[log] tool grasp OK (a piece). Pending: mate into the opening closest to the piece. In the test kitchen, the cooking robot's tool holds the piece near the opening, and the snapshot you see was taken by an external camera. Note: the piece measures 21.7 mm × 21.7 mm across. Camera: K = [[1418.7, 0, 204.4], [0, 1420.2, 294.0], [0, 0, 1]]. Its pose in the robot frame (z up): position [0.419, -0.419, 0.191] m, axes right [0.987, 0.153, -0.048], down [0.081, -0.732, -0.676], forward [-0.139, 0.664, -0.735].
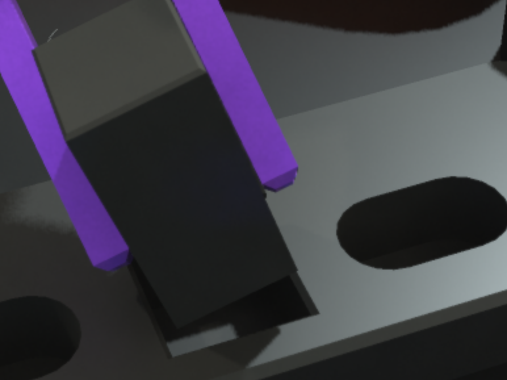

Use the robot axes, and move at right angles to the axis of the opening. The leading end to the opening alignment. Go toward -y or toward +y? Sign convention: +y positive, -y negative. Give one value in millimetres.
-2
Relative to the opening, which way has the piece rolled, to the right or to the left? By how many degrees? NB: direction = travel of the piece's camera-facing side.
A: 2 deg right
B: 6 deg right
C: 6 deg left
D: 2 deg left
D
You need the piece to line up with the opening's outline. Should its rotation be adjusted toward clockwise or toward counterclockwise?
It should be adjusted toward counterclockwise.
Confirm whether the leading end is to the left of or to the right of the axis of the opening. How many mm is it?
0 mm
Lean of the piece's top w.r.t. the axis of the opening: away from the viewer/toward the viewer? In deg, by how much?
toward, 4 deg
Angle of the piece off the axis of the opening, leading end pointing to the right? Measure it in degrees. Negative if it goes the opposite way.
16
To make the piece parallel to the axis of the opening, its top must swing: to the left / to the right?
right
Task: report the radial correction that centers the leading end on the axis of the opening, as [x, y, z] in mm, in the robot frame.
[-0.1, -1.7, 0.0]
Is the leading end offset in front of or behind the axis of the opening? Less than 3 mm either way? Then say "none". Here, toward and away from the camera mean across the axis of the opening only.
none
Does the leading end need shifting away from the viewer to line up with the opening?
no
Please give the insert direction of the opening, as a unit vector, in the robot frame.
[0.00, 0.00, -1.00]
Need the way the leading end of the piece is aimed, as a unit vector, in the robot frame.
[0.26, 0.12, -0.96]
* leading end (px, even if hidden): (218, 256)
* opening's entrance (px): (217, 281)
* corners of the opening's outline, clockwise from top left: (127, 252), (259, 215), (311, 311), (172, 352)
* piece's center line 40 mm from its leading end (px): (132, 92)
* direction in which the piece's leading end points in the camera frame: [0.32, 0.58, 0.75]
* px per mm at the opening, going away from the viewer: 4.3
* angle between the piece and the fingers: 50 deg
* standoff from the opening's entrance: 4 mm
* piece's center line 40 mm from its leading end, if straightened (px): (207, 66)
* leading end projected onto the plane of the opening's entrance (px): (219, 274)
